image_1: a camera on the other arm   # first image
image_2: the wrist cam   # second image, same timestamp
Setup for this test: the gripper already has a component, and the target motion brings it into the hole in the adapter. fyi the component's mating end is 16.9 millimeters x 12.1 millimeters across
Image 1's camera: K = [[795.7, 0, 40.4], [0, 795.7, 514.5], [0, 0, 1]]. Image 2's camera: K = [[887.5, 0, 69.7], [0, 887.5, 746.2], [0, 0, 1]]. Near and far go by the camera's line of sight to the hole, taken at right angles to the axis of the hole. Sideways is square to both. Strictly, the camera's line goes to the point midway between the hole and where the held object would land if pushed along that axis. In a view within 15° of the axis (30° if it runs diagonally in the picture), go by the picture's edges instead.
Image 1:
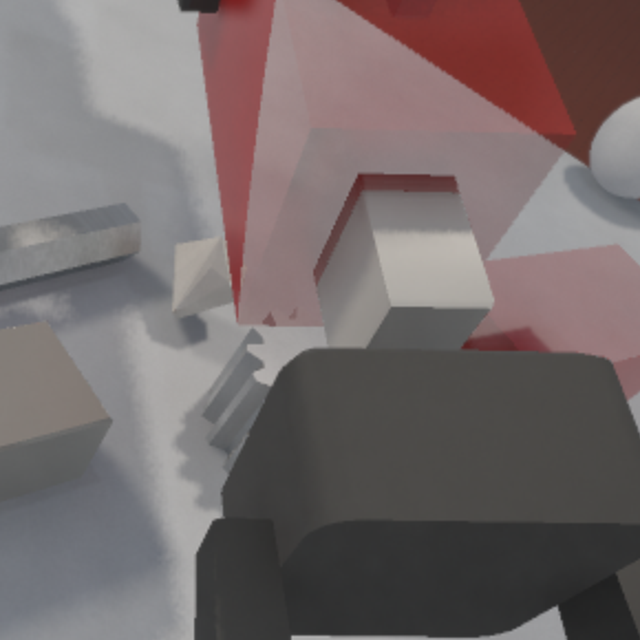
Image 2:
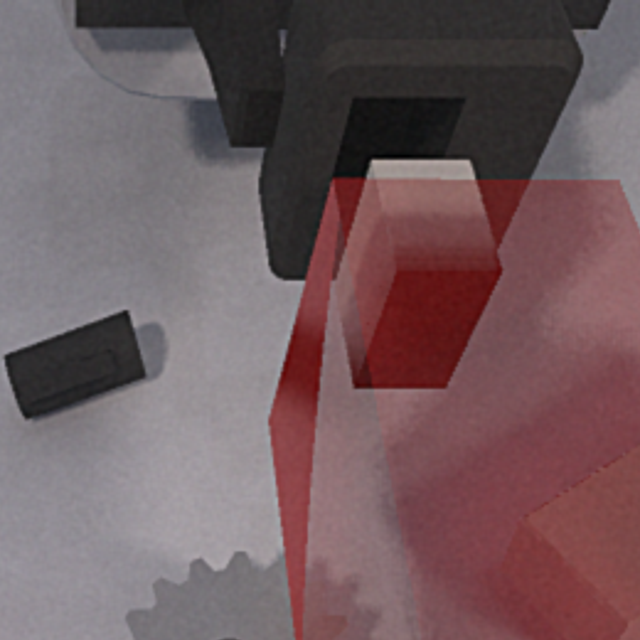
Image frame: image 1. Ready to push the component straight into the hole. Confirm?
Yes. It's lined up and straight, so push it straight in.
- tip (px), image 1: (410, 352)
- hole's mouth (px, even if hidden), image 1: (427, 422)
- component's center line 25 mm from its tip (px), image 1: (373, 204)
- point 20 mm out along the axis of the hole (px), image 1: (394, 289)
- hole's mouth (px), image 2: (385, 173)
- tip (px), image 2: (396, 222)
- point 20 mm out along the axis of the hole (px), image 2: (408, 273)
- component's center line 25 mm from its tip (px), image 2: (428, 358)
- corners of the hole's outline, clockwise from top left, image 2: (353, 96), (466, 97), (413, 240), (315, 240)
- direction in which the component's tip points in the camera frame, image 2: [0.00, -0.91, 0.42]
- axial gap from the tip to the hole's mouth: 10 mm
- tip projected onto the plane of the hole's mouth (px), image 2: (385, 173)
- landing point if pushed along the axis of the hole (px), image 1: (427, 422)
